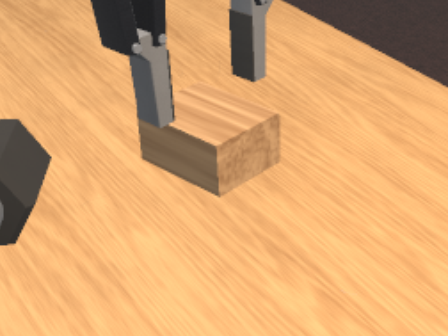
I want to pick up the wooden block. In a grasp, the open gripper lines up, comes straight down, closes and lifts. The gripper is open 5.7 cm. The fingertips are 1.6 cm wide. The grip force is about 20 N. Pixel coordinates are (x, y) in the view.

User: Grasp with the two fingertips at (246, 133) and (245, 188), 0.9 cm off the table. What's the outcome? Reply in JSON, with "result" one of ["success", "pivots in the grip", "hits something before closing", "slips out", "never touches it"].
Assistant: {"result": "hits something before closing"}
